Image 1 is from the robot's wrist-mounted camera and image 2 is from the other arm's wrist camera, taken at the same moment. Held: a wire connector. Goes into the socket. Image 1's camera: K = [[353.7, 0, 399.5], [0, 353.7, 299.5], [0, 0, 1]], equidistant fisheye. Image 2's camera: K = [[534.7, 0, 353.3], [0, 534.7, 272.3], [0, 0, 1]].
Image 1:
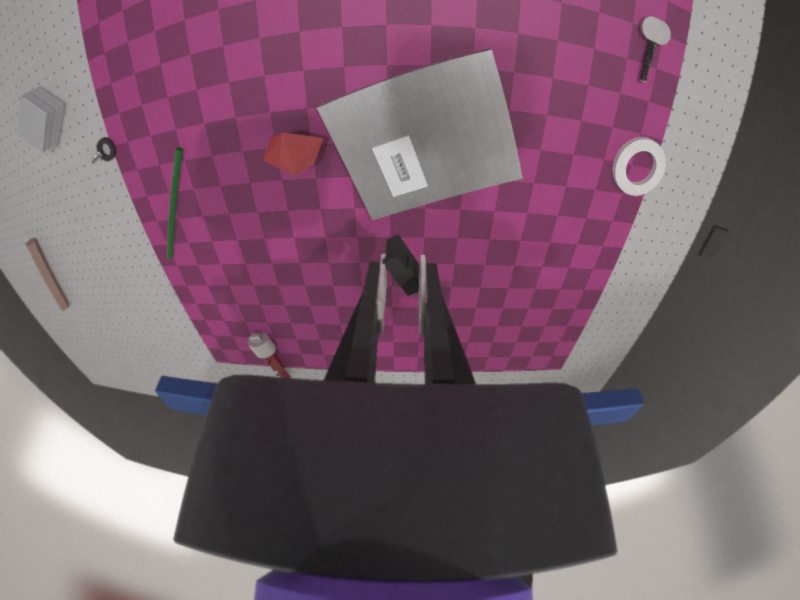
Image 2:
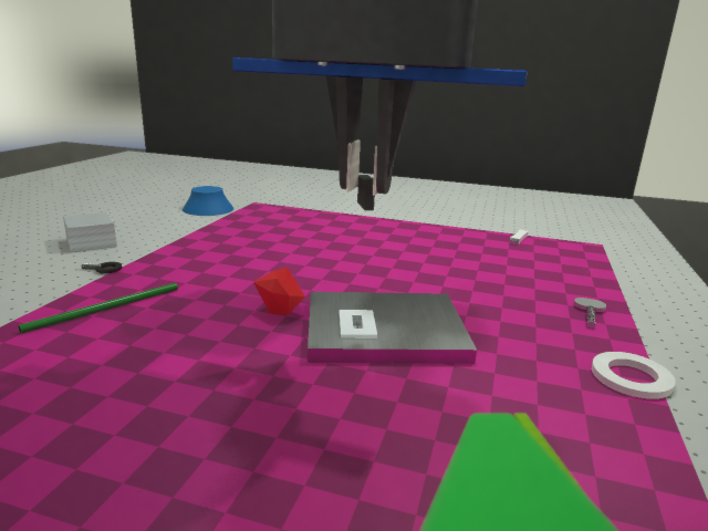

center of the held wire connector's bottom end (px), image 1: x=403, y=251
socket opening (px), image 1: x=400, y=167
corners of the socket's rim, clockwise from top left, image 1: x=389, y=156, x=400, y=152, x=410, y=179, x=400, y=182
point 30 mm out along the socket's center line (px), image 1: x=399, y=194
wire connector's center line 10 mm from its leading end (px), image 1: x=402, y=269
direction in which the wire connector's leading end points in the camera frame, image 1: [0.02, -0.71, 0.71]
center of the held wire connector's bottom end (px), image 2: x=365, y=206
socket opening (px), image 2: x=357, y=321
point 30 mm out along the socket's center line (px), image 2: x=359, y=271
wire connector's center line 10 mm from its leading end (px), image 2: x=366, y=186
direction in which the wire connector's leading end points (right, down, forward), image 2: [-0.04, 0.93, 0.37]
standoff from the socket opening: 66.5 mm
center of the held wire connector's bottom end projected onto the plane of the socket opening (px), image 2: x=359, y=325
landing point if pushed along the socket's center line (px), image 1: x=405, y=174
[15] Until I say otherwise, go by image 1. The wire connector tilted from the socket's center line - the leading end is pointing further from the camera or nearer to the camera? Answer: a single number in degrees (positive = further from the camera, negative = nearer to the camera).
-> 0.0
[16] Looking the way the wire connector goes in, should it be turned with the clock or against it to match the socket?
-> With it
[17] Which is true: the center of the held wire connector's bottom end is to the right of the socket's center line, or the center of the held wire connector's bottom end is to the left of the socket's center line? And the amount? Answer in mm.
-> 2.5 mm right
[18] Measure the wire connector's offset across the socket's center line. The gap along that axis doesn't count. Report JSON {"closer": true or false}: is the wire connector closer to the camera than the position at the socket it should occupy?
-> {"closer": false}
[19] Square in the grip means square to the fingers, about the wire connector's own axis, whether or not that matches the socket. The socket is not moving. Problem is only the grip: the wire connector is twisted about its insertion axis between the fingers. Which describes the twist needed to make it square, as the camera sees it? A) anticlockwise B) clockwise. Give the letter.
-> B
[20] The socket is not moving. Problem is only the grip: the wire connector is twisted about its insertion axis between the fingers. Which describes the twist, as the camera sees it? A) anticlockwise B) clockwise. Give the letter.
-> A
